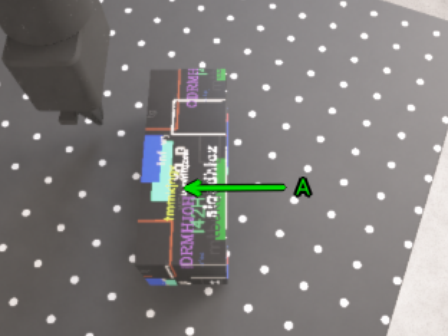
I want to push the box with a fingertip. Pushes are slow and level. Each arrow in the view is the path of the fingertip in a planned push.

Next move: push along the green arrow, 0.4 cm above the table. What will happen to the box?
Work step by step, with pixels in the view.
The push goes from (283, 187) to (187, 188).
In the view, it goes mostly left.
The center of mass is at (188, 175). Projected to the push's height, it's at (191, 188).
The push's line passes through the center of mass.
Pushing left, through the center of mass, slides it with almost no turn.
Answer: It slides along with almost no turn.
